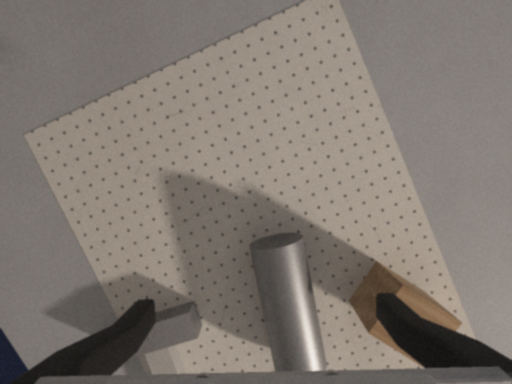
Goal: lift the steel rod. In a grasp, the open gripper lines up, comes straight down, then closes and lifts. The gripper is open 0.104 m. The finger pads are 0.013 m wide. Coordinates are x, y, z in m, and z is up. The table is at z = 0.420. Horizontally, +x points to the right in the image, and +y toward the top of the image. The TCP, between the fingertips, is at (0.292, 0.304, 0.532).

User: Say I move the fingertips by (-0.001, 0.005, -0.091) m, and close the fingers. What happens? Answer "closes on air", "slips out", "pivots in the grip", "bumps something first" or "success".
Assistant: slips out
